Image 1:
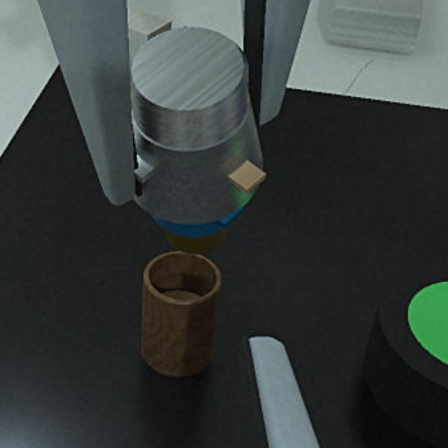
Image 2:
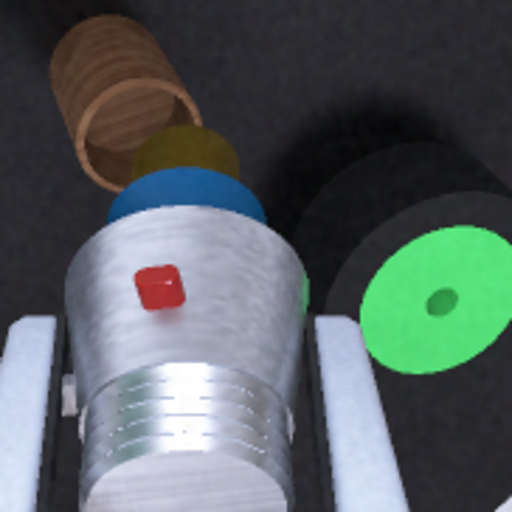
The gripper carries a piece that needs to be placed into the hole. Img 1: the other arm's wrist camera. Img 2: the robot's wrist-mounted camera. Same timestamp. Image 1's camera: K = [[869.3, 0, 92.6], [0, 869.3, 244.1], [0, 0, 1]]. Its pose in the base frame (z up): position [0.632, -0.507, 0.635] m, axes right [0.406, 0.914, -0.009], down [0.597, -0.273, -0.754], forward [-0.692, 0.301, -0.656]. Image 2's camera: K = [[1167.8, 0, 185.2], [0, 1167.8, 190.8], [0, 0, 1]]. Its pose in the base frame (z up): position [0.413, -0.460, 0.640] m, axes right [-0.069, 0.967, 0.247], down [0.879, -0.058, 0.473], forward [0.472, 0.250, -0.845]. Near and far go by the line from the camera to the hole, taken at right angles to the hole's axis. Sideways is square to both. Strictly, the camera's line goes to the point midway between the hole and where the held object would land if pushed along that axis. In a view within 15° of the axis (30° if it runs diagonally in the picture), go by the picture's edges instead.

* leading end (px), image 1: (195, 229)
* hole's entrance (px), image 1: (182, 276)
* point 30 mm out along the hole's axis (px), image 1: (190, 182)
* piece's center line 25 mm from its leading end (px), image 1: (192, 170)
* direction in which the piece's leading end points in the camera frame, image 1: [0.13, 0.52, 0.84]
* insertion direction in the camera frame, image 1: [0.01, 0.75, 0.66]
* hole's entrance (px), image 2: (140, 138)
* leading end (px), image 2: (186, 164)
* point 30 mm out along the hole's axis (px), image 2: (189, 237)
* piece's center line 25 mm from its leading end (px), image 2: (186, 287)
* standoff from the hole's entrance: 12.9 mm
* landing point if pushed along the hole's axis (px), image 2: (165, 126)
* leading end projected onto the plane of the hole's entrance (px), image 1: (192, 267)
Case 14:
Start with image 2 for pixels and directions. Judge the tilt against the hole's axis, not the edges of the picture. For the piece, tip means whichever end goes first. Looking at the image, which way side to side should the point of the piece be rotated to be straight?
Left
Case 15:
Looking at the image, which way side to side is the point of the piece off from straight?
Right
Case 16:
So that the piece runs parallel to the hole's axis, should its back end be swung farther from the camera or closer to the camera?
closer
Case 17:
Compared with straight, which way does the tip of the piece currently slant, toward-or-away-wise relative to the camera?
Toward the camera
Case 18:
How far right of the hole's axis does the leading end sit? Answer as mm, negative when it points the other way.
4.3
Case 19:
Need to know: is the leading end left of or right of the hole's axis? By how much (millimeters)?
4.3 mm right
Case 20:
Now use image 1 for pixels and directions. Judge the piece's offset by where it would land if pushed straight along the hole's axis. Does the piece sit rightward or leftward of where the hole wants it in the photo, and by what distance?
Rightward, 2.3 mm
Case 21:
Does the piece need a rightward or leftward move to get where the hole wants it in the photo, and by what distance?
Leftward, 2.3 mm
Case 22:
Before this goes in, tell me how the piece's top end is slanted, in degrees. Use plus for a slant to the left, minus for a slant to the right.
+4.4°
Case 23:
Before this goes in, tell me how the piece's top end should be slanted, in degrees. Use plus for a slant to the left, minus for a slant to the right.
-4.4°
